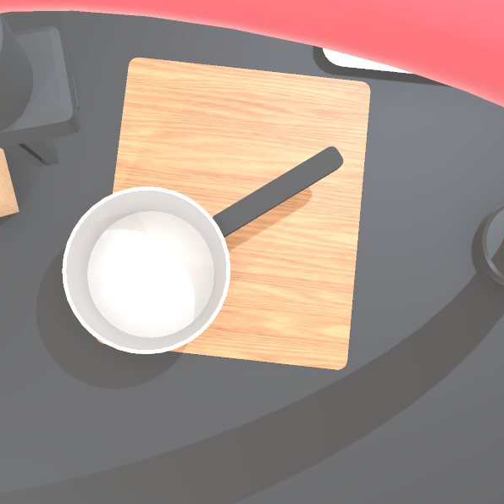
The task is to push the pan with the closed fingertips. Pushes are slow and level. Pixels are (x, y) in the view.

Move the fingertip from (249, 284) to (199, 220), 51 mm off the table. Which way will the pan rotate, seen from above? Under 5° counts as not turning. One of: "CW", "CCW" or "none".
CCW
